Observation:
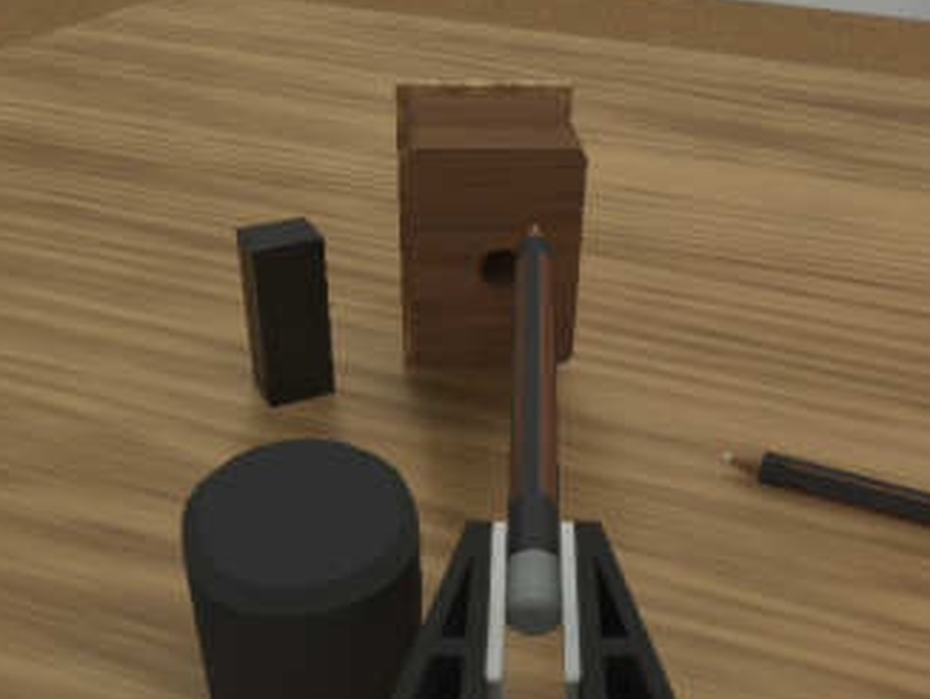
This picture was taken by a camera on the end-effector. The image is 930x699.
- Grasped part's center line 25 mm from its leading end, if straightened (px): [548, 273]
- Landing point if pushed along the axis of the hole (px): [534, 225]
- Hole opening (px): [501, 269]

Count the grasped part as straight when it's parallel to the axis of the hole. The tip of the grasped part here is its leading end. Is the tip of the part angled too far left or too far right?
Too far right

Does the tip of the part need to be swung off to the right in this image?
No.
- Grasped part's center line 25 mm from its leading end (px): [534, 283]

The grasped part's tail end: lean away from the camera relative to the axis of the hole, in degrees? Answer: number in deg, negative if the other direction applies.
4

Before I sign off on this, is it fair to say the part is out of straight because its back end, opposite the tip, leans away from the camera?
Yes
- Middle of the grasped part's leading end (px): [534, 227]

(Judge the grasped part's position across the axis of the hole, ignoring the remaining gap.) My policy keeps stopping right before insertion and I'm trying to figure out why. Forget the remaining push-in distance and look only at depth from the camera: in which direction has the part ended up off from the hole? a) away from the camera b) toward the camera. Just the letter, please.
b
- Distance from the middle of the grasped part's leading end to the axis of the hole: 14.3 mm
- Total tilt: 9°
